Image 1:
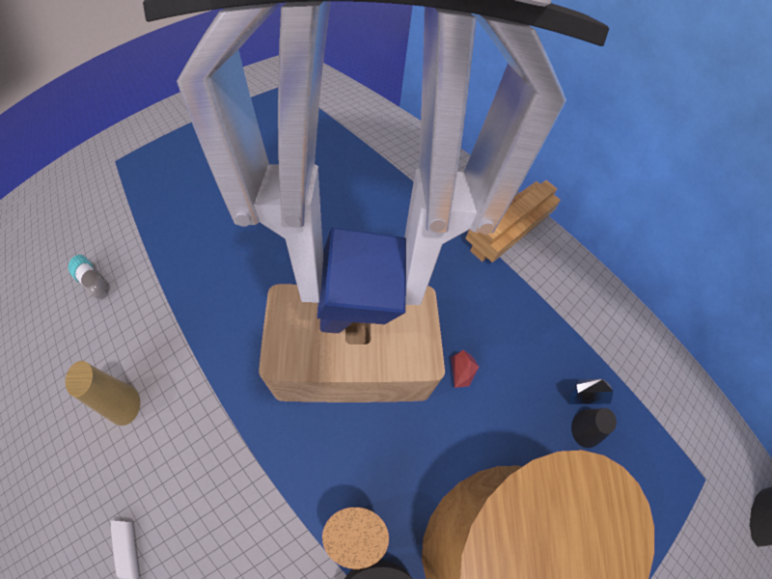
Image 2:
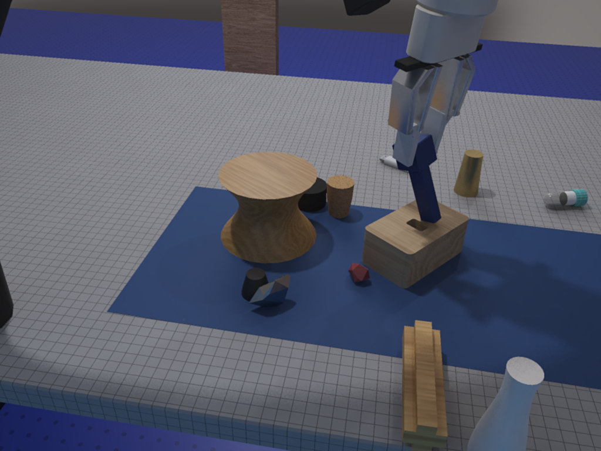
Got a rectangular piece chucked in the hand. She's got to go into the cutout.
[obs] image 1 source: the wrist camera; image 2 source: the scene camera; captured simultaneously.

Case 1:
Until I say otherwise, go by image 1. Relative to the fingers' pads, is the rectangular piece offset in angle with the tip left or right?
left
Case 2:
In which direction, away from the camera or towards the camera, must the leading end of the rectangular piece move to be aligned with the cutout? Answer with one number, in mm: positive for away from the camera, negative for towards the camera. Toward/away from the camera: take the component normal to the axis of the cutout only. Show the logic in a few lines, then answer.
Image 1: tip at [331, 315], cutout at [358, 327]
Image 2: tip at [431, 218], cutout at [417, 224]
Let g be the gap along the axis, d the offset away from image 1's camera, and s the offset to the right in image 1
s ≈ -15.4 mm
In image 1 it looks 6.2 mm out along the axis: 0.44 g + 0.9 d + 0.07 s = 6.2
In image 2 it looks 8.9 mm out along the axis: 0.84 g - 0.28 d - 0.47 s = 8.9
Solving: g = 4.0 mm, d = 6.1 mm
Answer: -6.1
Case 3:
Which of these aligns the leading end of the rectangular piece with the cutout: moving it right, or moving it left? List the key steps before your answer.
Tip at [331, 315], cutout at [358, 327]
Gap along the axis ≈ 4.1 mm
Pushed straight in, it lands at [331, 319]
Its miss has a component of 25.8 px left
Scale that way ≈ 1.68 px/mm
Offset = 25.8 / 1.68 = 15.4 mm
Answer: right
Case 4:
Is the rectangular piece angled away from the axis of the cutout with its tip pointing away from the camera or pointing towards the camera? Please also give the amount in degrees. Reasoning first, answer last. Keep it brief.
Tip at [331, 315]
50 mm back along its center line: [346, 297]
If it were straight, that would be at [327, 266]
The difference has a component of 27.0 px towards the camera
At about 1.79 px/mm, that's 27.0 / 1.79 = 15.1 mm
Its rear end leans asin(15.1 / 50) = 18° that way, so its tip points away from the camera
Answer: away, 18°
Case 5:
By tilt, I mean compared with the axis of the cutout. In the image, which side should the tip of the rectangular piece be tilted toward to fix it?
Right
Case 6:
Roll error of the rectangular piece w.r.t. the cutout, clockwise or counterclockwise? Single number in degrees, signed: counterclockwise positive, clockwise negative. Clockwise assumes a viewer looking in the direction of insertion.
-1
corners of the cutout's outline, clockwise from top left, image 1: [345, 311], [370, 311], [371, 344], [345, 344]
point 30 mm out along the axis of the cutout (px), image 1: [359, 302]
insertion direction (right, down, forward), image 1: [-0.08, 0.53, 0.85]
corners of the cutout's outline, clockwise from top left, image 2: [405, 222], [413, 218], [429, 226], [421, 231]
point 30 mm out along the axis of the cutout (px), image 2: [421, 201]
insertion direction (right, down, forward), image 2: [-0.02, 0.83, 0.56]
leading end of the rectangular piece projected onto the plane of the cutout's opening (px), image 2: [430, 221]
